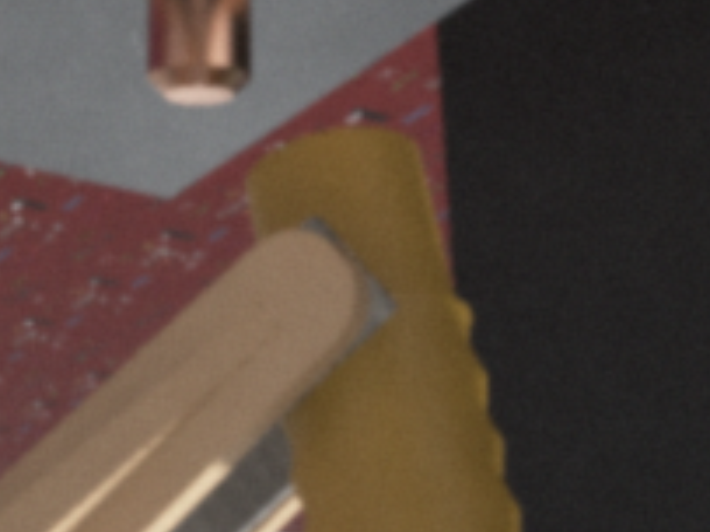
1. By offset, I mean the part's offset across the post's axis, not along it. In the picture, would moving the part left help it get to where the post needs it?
Yes
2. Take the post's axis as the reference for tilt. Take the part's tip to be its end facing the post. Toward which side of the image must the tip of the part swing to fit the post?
Right
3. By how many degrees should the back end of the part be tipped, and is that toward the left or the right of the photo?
10°, toward the left.
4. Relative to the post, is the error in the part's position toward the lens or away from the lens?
Toward the lens
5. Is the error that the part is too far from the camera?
No
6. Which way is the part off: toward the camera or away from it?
Toward the camera, 6.3 mm.
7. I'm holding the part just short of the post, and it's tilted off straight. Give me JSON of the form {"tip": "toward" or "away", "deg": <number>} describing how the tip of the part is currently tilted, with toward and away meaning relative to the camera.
{"tip": "away", "deg": 14}
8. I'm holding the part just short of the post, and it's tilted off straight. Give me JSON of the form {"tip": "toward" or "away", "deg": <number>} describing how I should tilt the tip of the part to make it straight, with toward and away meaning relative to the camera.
{"tip": "toward", "deg": 14}
